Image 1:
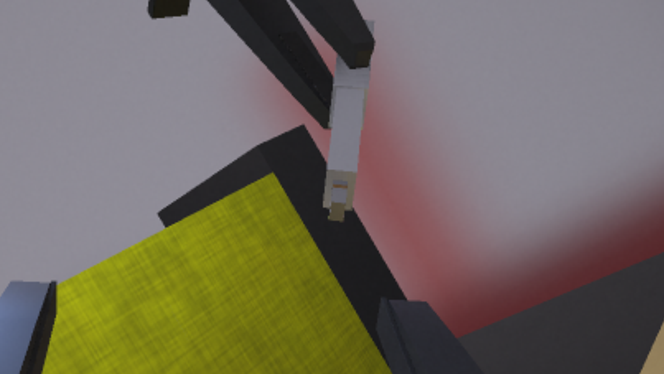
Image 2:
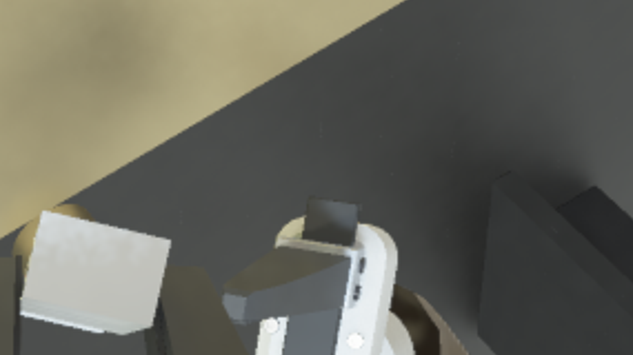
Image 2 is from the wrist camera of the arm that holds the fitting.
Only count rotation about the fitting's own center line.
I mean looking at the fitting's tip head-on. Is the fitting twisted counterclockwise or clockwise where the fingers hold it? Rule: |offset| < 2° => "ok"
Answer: Counterclockwise
